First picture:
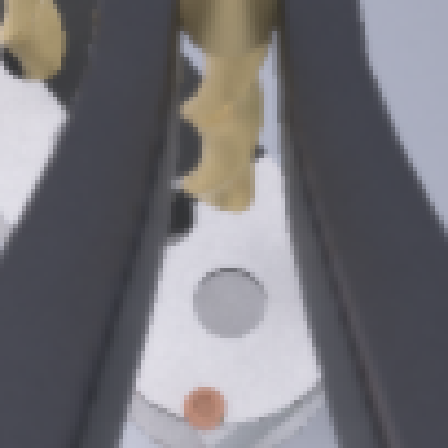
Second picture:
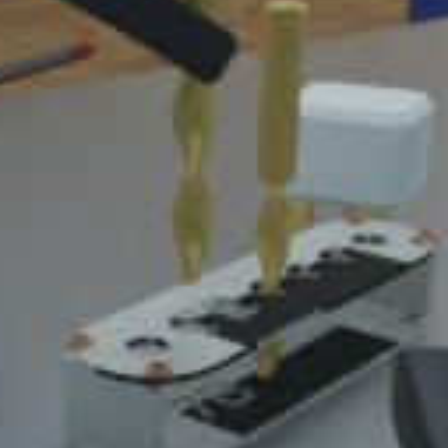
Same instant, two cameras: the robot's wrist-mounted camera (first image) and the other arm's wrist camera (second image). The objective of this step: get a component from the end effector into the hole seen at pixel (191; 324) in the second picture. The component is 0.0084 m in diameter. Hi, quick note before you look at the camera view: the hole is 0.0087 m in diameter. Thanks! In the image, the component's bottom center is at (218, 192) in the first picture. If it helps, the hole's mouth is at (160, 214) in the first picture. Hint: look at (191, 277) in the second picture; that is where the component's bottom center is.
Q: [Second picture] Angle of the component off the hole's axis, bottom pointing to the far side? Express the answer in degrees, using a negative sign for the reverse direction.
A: 1
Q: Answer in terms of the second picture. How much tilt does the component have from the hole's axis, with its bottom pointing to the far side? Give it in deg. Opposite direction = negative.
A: 1
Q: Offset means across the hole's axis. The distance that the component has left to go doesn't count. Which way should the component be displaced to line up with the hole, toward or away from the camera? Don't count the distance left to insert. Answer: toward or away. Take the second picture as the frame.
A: away
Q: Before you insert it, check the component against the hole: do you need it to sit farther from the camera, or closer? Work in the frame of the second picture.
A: Farther
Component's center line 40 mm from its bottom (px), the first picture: (226, 40)
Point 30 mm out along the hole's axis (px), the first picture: (152, 116)
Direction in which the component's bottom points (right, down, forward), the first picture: [0.00, 0.45, 0.89]
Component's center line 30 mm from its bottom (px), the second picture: (194, 125)
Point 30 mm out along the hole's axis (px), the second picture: (194, 182)
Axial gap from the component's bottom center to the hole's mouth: 13 mm
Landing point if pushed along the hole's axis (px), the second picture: (189, 339)
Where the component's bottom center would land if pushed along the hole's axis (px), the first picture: (217, 231)
